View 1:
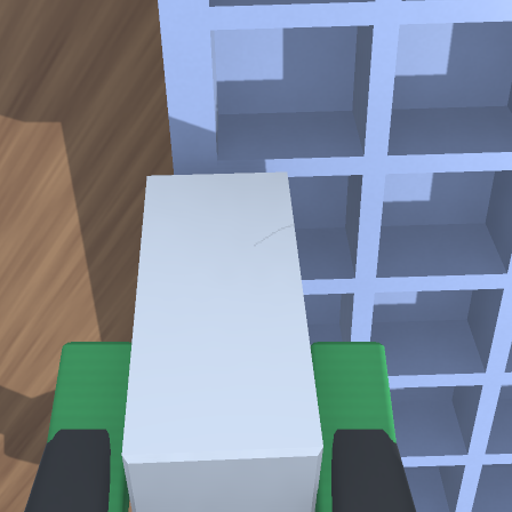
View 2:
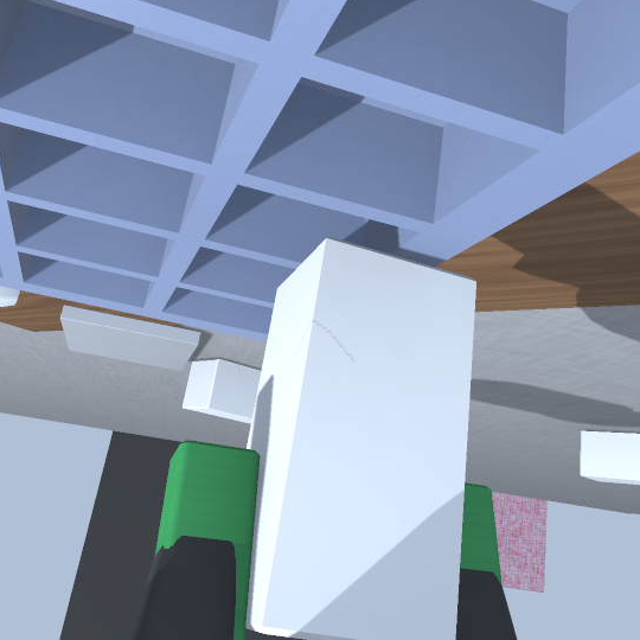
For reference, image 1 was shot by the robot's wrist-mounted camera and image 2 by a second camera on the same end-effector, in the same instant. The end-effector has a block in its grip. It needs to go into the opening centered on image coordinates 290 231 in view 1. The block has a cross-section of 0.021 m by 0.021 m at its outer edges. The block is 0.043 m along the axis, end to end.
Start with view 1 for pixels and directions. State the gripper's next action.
Tilt the block's rear end 5 deg nearer to the camera, pivoting on its tip. Shift the block 11.5 mm to the right and 5.1 mm further from the camera. Then guide it straight in.
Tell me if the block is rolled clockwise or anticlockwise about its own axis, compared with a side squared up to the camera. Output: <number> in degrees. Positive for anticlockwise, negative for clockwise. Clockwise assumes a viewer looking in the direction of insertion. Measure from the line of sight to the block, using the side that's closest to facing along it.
0
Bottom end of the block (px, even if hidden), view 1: [218, 219]
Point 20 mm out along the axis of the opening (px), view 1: [300, 329]
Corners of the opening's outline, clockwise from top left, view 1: [218, 179], [362, 174], [355, 278], [223, 282]
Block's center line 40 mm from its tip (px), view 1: [223, 478]
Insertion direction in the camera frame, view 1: [-0.02, -0.51, 0.86]
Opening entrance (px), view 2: [305, 236]
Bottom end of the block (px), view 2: [371, 281]
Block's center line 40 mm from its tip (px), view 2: [329, 609]
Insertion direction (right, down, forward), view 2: [0.14, -0.91, 0.40]
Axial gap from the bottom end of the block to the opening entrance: 2.2 mm
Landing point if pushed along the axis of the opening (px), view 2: [373, 266]
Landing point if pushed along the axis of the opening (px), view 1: [218, 210]
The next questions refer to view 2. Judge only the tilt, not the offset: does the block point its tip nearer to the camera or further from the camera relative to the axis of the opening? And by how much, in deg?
Further, 5 deg
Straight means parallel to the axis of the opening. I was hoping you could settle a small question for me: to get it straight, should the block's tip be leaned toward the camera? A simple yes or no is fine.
Yes
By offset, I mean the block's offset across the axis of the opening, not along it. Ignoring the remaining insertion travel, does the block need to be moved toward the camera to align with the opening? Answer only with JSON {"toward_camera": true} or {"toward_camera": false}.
{"toward_camera": true}
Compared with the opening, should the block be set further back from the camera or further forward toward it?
Further forward
